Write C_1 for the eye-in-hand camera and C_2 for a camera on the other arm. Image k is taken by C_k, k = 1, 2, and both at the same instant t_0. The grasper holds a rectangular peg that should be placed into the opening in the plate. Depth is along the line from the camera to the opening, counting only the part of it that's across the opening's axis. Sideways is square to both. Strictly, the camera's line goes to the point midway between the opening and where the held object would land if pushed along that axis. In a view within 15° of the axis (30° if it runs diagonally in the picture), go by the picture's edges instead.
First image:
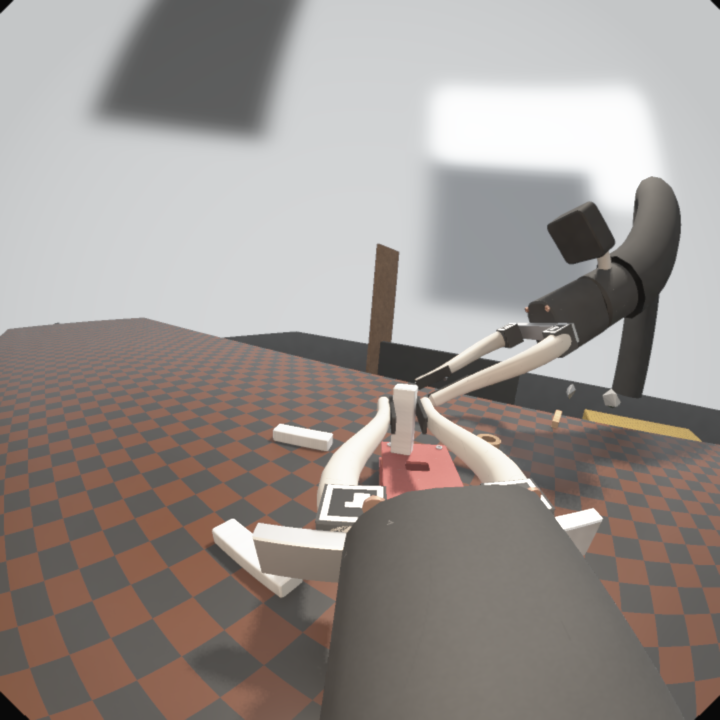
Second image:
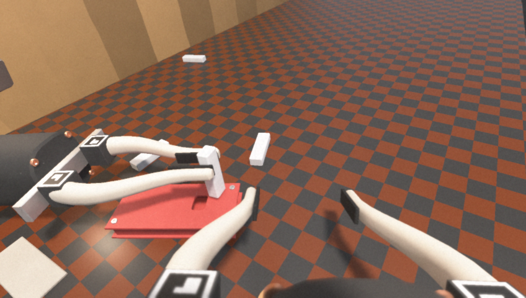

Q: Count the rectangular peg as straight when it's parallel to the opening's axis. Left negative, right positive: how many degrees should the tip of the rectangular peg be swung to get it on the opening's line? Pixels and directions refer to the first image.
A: -4°
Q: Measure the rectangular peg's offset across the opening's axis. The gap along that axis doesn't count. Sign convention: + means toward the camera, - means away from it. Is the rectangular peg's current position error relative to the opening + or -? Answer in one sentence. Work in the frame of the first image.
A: The error is -.
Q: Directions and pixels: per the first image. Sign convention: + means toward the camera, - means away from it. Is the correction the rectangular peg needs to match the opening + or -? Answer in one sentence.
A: The correction is +.
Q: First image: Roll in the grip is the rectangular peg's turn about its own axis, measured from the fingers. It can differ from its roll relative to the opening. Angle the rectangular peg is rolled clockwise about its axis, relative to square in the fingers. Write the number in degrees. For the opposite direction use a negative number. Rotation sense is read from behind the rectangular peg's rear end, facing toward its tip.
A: +18
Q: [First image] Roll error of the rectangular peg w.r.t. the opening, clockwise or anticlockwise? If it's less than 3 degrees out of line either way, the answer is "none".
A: Clockwise
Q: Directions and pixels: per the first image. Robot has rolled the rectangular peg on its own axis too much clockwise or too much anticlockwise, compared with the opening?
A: clockwise
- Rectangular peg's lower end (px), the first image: (401, 451)
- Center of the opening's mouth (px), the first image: (417, 466)
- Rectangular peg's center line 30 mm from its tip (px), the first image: (404, 403)
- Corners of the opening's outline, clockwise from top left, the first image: (404, 460), (427, 462), (430, 471), (406, 470)
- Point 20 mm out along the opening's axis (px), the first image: (422, 434)
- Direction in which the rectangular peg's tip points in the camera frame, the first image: [-0.02, 0.98, 0.18]
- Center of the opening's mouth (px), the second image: (199, 202)
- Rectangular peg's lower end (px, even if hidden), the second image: (217, 192)
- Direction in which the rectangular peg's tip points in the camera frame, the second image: [0.10, 0.81, 0.58]
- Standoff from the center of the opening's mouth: 2 mm
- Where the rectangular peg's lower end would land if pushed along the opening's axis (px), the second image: (218, 194)
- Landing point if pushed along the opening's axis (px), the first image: (401, 454)
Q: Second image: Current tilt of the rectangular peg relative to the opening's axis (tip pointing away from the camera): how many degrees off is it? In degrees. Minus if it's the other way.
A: -4
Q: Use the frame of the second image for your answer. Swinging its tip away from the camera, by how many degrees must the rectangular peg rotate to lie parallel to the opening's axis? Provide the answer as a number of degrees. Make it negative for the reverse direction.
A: +4
